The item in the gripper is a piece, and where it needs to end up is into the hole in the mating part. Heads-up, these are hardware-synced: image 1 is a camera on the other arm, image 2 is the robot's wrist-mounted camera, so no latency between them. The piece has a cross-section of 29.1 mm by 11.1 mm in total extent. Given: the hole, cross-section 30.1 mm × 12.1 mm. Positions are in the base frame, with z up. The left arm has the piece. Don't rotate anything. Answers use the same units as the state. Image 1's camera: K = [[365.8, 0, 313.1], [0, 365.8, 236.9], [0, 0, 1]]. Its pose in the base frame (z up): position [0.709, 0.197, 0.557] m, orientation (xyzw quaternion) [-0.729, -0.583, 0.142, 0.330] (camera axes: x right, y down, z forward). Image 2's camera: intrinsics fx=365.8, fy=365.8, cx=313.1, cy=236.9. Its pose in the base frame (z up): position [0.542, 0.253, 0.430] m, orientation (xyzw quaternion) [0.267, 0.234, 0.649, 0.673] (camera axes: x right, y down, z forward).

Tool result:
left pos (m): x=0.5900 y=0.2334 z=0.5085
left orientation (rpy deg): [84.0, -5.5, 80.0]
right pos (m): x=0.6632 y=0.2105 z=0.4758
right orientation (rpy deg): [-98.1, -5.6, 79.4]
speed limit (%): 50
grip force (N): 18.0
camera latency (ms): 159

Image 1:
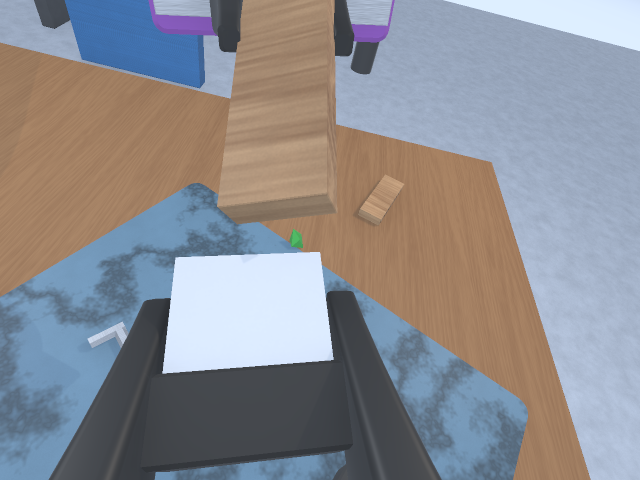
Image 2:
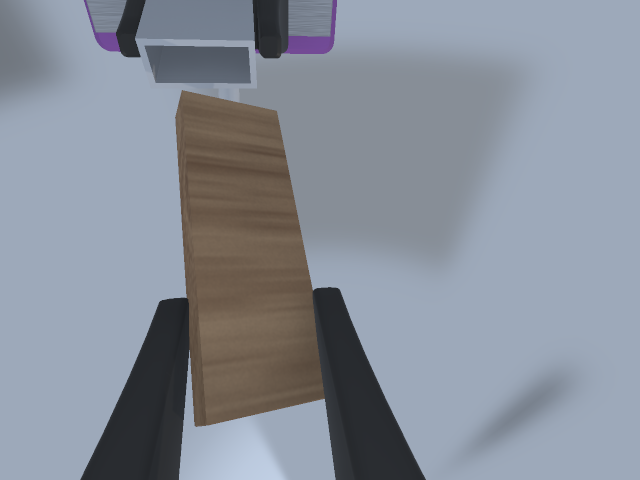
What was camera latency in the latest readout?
159 ms

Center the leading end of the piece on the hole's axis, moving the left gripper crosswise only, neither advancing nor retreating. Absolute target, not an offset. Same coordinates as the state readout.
x=0.5878 y=0.2272 z=0.5000
